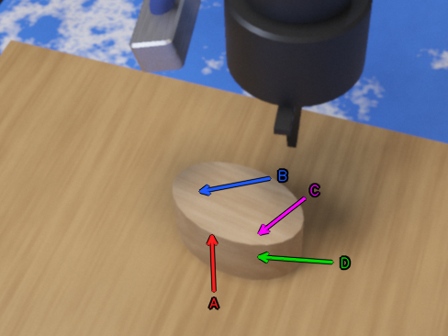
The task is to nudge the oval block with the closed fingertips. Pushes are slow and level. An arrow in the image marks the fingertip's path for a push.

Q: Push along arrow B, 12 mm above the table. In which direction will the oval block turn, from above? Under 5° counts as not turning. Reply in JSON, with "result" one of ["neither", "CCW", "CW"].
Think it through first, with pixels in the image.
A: The push goes from [269, 178] to [201, 191].
In the image, it goes mostly left.
The center of mass is at [237, 220]. Projected to the push's height, it's at [238, 228].
The push's line passes above the center of mass.
Pushing left, above the center of mass, turns it counterclockwise.
Answer: {"result": "CCW"}
